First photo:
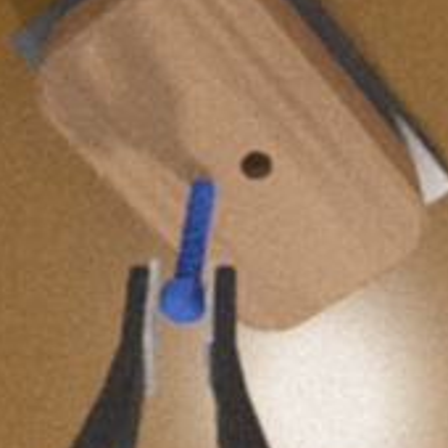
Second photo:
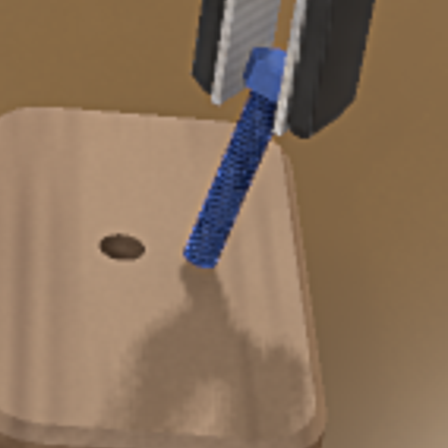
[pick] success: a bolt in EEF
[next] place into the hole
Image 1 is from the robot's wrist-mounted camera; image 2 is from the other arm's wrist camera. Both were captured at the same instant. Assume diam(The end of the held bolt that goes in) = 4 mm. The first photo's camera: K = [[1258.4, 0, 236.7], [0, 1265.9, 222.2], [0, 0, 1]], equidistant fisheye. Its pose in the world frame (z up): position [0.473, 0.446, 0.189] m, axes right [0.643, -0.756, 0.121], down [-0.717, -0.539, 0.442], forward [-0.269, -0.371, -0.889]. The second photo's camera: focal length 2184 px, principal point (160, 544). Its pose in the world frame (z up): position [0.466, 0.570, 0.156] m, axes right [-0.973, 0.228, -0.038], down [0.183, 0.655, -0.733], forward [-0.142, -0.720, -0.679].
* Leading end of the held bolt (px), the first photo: (203, 186)
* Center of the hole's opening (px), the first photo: (256, 165)
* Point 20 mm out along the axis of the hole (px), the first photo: (258, 238)
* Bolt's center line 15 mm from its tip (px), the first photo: (190, 262)
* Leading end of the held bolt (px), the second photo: (199, 259)
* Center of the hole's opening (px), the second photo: (122, 247)
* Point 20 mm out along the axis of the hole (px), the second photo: (142, 84)
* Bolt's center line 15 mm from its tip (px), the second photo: (251, 136)
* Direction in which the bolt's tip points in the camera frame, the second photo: [-0.35, 0.78, 0.51]
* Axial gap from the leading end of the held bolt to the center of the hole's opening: 0.9 mm
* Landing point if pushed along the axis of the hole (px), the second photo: (198, 266)
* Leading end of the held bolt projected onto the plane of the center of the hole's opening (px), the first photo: (203, 183)
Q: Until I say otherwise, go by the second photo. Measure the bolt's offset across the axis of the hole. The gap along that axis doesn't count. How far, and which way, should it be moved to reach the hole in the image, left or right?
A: 8.4 mm left
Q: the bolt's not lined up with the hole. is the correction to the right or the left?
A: to the left
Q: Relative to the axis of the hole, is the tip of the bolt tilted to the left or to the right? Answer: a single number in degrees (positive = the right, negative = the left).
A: -13
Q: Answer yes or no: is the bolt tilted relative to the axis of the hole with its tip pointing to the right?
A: No
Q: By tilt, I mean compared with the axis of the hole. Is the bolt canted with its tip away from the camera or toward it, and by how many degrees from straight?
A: Tip toward the camera, 10°
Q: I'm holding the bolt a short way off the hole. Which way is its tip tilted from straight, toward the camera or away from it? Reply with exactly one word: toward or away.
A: toward
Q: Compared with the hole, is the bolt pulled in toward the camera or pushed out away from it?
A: Pulled in
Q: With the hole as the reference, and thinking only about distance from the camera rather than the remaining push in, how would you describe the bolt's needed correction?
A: Further from the camera
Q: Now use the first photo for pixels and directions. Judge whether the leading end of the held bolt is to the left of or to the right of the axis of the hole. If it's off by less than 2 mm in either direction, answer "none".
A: Left
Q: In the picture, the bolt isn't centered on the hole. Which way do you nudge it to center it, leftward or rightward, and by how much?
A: Rightward, 7.9 mm
